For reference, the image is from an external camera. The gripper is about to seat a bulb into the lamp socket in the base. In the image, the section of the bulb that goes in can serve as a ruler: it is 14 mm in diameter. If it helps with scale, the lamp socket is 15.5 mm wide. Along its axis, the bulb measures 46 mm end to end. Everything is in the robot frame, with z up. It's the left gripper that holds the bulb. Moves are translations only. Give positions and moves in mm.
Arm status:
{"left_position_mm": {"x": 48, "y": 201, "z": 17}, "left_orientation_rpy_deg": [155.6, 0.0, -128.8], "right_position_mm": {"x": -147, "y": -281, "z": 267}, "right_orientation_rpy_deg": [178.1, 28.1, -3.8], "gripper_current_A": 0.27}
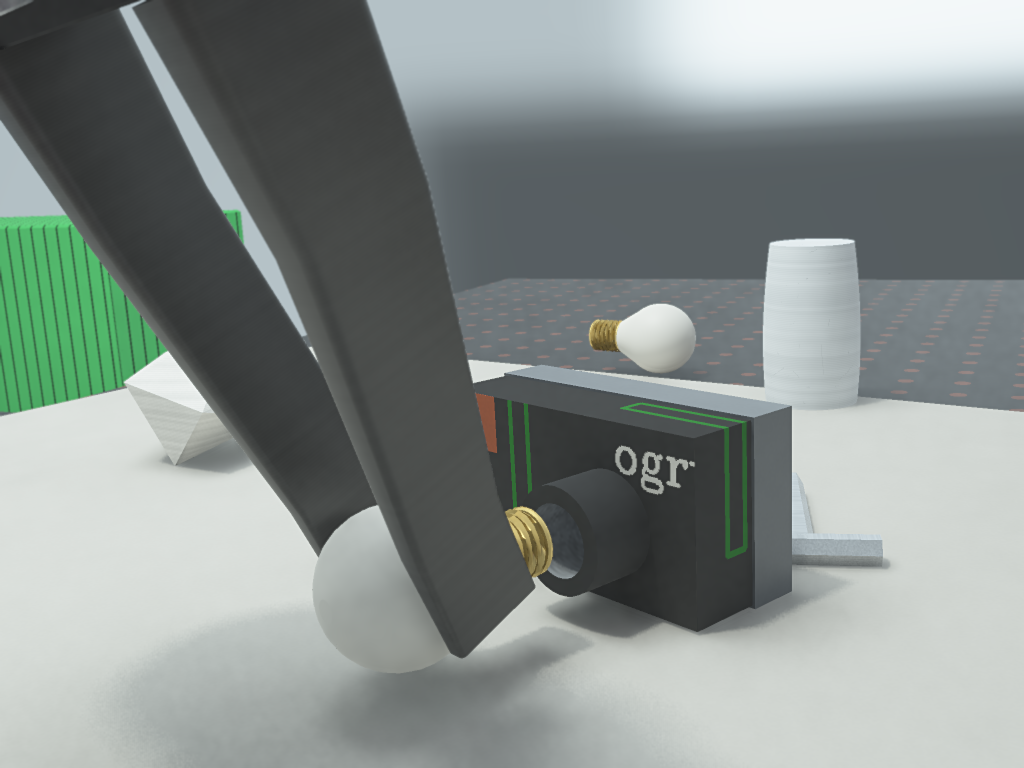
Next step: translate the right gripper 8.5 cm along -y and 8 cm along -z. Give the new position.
{"x": -147, "y": -366, "z": 187}
